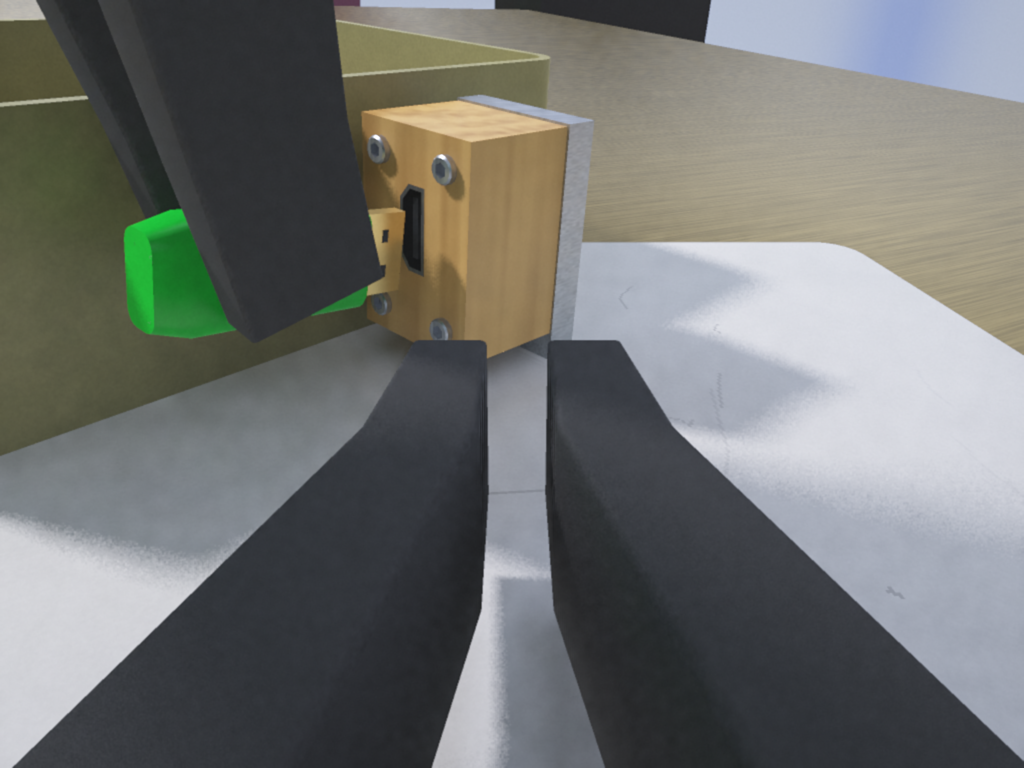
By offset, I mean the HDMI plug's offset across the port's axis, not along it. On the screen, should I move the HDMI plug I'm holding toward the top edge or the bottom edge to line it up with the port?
top

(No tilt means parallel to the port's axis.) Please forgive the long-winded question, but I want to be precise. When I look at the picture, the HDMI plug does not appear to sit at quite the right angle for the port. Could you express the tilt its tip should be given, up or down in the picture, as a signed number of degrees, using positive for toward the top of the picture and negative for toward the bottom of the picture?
+5°

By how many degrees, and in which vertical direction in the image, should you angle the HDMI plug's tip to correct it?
5° up

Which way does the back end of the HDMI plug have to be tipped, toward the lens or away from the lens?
Away from the lens
